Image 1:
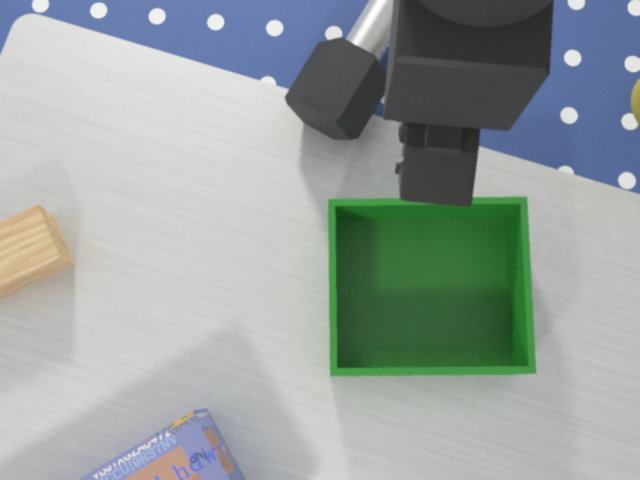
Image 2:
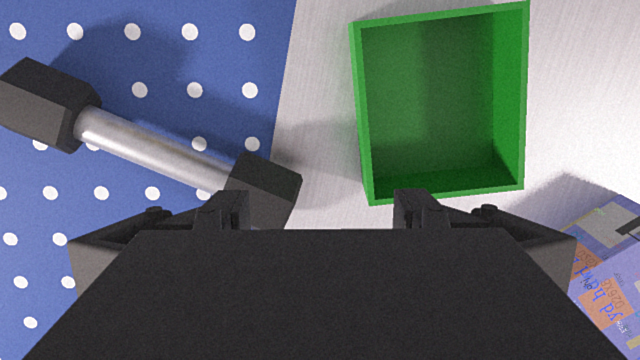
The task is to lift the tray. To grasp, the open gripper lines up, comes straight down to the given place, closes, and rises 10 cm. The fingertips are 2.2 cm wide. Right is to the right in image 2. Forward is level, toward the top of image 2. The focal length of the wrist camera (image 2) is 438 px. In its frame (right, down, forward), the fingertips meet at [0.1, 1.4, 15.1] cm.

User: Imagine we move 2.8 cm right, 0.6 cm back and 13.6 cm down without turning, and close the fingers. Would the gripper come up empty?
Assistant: No

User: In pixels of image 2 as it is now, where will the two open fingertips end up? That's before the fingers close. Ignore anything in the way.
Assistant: [325, 144] and [401, 143]

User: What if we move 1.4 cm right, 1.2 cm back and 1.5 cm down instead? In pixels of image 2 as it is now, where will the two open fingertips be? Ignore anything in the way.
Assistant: [293, 232] and [420, 232]

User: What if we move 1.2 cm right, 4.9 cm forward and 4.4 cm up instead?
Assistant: [262, 90] and [490, 89]

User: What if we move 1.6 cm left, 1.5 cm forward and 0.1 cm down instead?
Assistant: [202, 178] and [347, 177]

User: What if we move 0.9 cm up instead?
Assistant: [246, 231] and [396, 230]

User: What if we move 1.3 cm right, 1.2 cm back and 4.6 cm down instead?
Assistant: [295, 203] and [403, 202]

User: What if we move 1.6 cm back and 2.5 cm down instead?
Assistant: [261, 230] and [381, 230]

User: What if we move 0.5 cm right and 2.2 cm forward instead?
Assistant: [263, 158] and [411, 157]

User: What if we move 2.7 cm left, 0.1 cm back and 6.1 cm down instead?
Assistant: [212, 171] and [315, 171]
